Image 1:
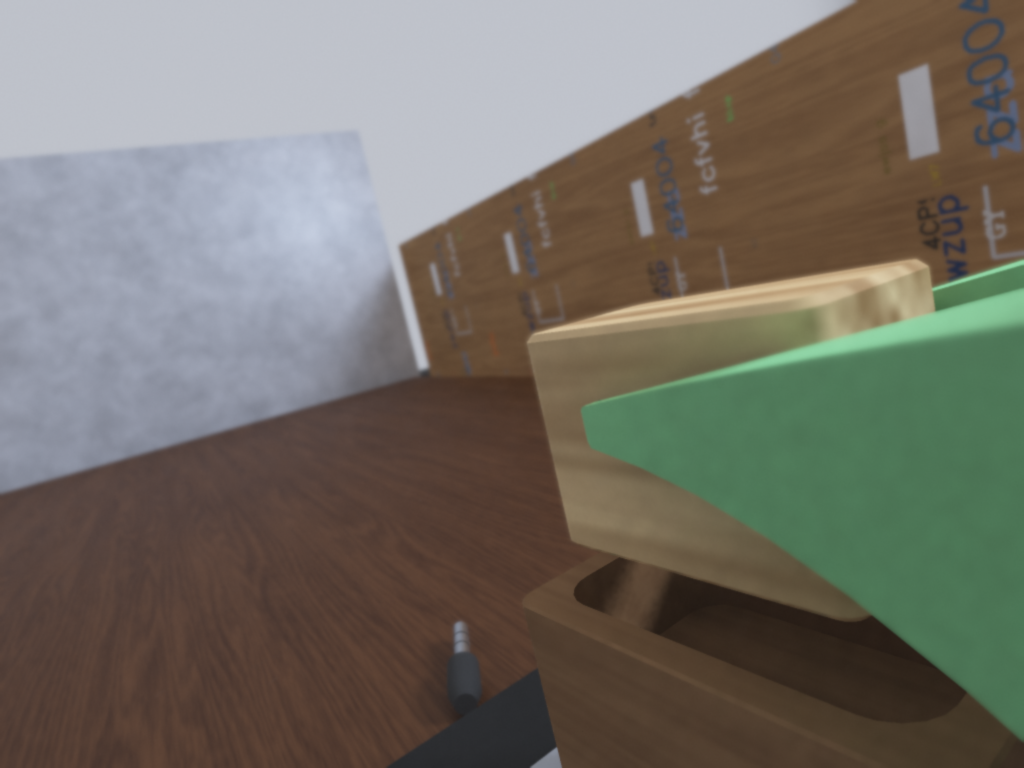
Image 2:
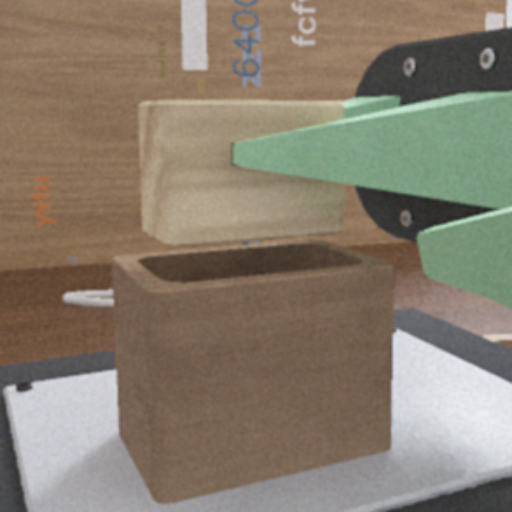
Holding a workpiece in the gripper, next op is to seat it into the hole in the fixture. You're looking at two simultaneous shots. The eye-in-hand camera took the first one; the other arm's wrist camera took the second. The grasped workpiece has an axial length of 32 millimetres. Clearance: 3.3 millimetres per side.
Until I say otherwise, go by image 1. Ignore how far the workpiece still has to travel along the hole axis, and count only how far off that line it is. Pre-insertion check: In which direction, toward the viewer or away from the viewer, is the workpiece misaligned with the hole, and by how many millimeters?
Away from the viewer, 0.6 mm

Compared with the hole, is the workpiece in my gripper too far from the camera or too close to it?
It's too far from the camera.

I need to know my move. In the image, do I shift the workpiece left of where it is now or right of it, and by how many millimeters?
Right of it, 2.2 mm
